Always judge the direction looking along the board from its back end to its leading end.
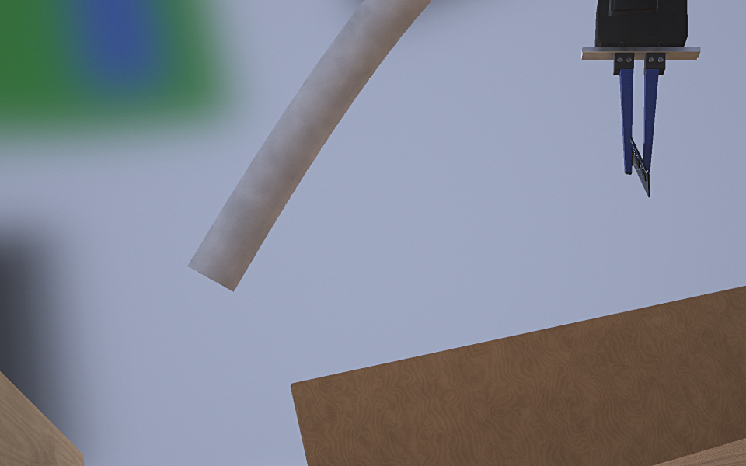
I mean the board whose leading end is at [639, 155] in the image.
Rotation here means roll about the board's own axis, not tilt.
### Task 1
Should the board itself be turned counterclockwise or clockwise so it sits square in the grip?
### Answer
counterclockwise
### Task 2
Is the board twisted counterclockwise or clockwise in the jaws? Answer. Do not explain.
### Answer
clockwise
